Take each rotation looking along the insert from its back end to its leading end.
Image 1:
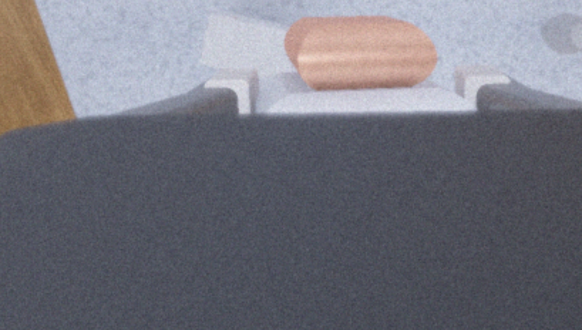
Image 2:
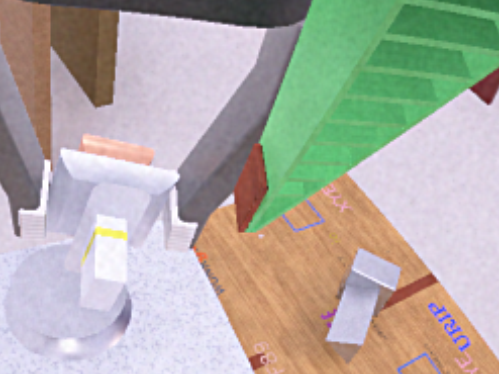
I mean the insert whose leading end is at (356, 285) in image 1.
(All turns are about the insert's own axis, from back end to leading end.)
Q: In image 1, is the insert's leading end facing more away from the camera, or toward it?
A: away
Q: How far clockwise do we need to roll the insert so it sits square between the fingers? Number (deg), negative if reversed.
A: 9.5
